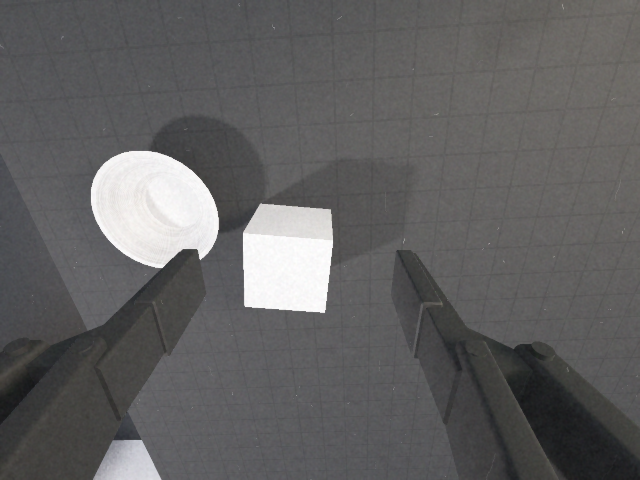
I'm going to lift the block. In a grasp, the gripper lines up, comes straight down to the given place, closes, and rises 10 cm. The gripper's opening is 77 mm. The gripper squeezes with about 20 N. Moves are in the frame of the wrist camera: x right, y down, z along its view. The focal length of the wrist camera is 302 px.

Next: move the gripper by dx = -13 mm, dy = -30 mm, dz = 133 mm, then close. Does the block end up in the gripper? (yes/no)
yes

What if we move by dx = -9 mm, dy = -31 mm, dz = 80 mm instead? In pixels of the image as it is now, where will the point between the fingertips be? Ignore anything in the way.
(292, 213)

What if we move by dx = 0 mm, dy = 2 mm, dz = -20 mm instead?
(294, 286)

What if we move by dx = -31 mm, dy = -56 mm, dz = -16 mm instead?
(205, 116)

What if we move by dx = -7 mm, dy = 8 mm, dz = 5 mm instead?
(282, 290)
